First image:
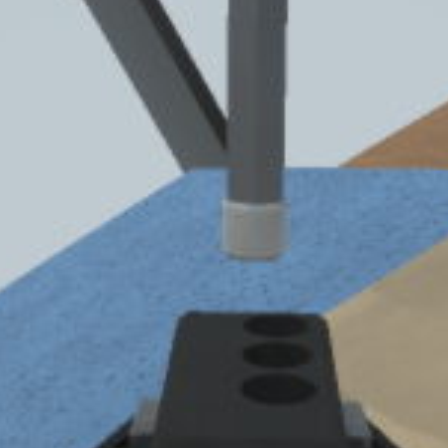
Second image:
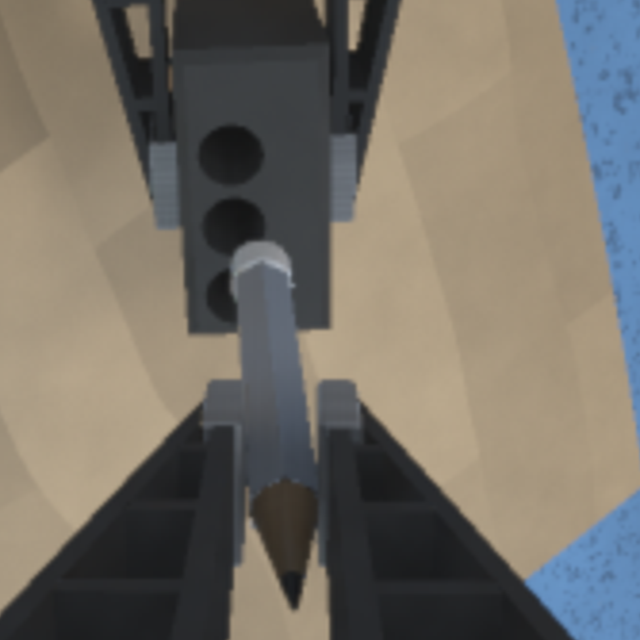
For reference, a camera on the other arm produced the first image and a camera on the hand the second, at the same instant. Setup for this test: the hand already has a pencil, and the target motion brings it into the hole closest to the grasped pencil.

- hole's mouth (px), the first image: (277, 354)
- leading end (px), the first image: (254, 254)
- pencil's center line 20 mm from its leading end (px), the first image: (255, 138)
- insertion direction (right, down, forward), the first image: [-0.01, 0.89, 0.46]
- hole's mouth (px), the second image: (233, 227)
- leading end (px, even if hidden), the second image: (259, 265)
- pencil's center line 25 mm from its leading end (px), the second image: (266, 327)
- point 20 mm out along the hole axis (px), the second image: (236, 269)
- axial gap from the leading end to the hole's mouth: 18 mm
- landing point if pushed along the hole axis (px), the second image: (256, 227)
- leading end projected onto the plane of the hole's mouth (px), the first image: (252, 354)
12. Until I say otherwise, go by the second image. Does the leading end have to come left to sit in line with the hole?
yes
